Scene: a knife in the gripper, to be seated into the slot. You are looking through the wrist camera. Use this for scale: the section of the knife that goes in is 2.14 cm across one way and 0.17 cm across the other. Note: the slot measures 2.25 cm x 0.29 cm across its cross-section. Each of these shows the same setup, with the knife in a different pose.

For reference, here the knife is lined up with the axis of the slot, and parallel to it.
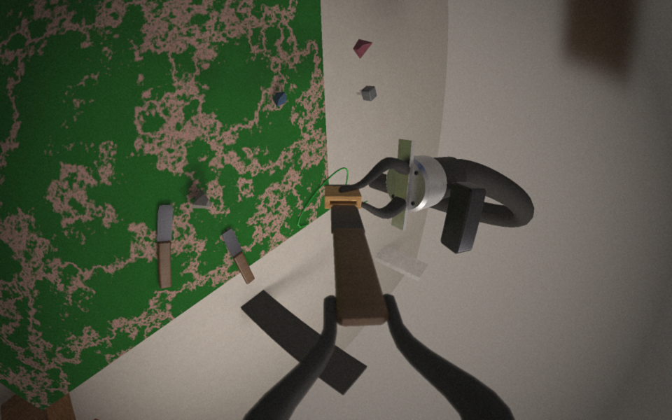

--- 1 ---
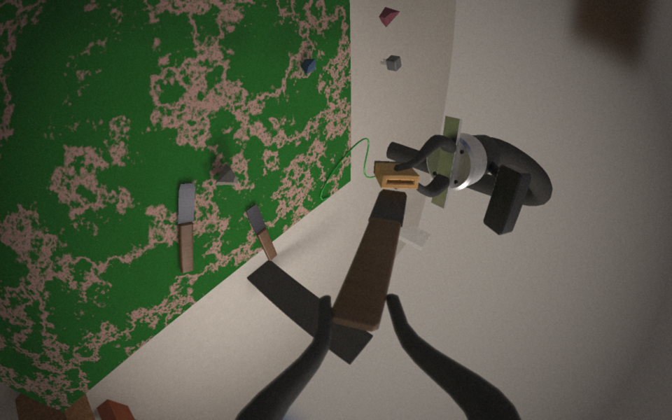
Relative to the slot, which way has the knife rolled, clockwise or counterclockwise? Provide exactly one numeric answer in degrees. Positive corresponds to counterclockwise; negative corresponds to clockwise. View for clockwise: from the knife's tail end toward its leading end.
1
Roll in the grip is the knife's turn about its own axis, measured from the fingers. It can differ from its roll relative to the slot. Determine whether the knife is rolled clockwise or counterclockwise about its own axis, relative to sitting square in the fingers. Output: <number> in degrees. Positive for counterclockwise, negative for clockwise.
1
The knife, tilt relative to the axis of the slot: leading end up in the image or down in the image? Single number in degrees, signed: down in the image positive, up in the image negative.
0

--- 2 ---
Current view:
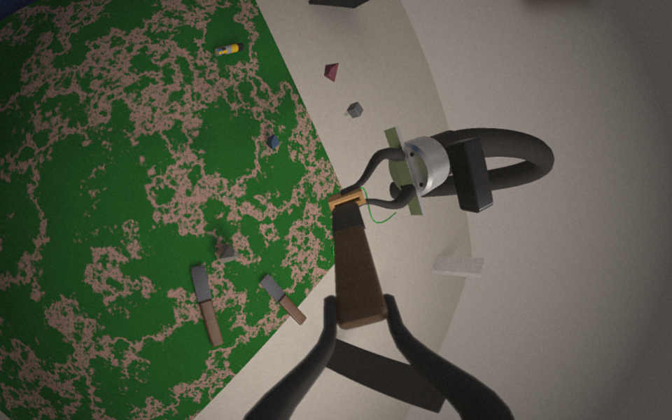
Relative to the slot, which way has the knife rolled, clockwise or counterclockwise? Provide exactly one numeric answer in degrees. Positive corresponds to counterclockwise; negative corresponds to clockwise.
-2
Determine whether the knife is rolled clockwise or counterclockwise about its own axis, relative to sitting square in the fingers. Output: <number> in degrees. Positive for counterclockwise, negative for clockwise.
19
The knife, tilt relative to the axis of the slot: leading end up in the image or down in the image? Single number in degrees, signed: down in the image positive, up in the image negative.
-9

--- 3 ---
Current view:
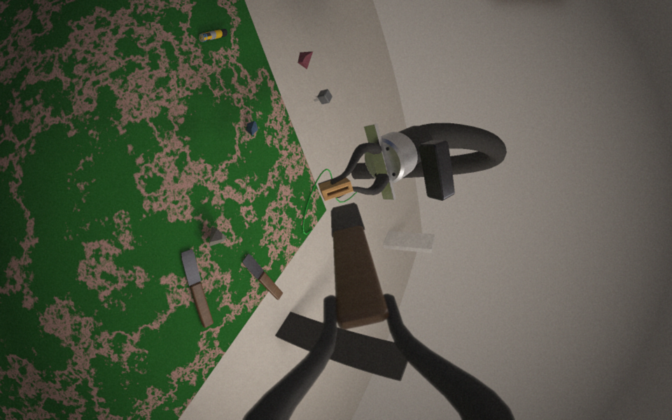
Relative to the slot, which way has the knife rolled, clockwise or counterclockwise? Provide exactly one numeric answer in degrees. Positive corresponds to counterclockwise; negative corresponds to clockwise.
-3
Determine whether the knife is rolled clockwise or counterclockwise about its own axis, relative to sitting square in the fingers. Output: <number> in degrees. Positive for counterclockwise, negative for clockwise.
15
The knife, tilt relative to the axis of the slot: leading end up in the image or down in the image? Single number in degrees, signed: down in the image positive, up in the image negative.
-3

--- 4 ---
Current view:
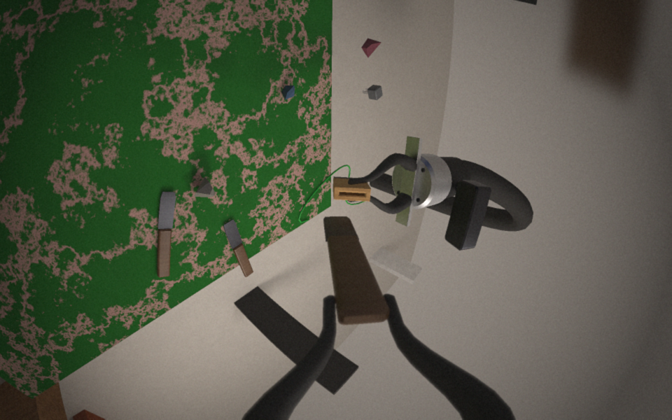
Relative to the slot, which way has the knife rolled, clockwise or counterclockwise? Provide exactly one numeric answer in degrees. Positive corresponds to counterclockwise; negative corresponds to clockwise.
3
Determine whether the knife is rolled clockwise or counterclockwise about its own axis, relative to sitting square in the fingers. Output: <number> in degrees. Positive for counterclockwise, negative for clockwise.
0
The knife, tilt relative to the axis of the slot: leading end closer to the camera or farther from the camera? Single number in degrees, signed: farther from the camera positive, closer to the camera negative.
4

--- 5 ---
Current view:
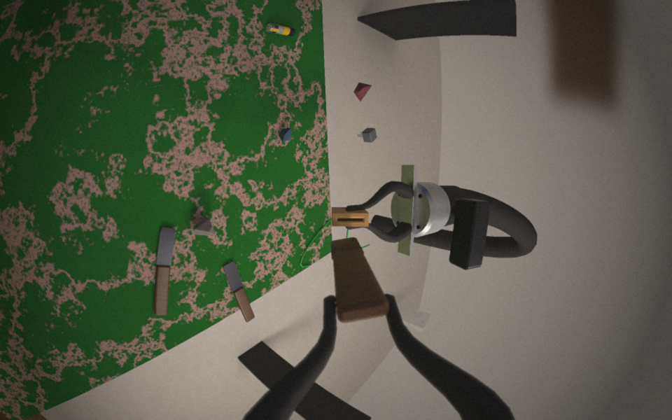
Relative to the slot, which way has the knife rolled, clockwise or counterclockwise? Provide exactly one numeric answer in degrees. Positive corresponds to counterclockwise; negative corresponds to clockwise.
10
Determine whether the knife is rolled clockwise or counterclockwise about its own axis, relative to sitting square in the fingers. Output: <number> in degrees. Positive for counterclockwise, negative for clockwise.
10
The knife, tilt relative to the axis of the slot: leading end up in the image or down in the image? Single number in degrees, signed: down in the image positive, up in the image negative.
2

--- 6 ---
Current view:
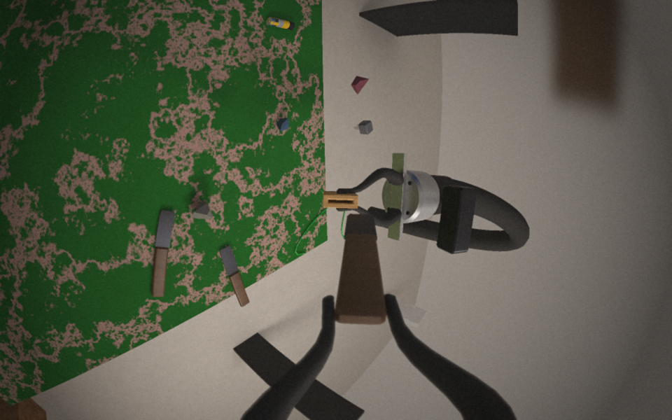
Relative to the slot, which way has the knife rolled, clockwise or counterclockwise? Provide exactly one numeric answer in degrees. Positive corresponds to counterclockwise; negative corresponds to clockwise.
1
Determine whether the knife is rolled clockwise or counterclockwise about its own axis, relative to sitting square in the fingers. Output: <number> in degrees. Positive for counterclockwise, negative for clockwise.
0
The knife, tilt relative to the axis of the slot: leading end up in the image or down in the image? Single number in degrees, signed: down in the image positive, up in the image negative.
-8

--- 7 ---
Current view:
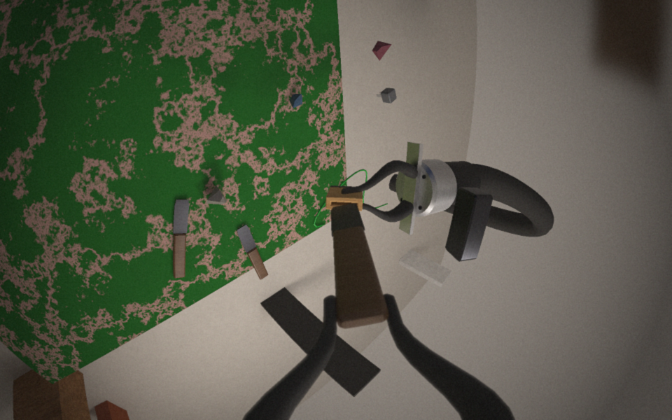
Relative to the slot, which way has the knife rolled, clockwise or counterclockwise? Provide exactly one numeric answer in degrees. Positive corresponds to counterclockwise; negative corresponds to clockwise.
12
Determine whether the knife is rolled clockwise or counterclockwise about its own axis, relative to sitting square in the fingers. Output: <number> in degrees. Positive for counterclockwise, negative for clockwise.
12
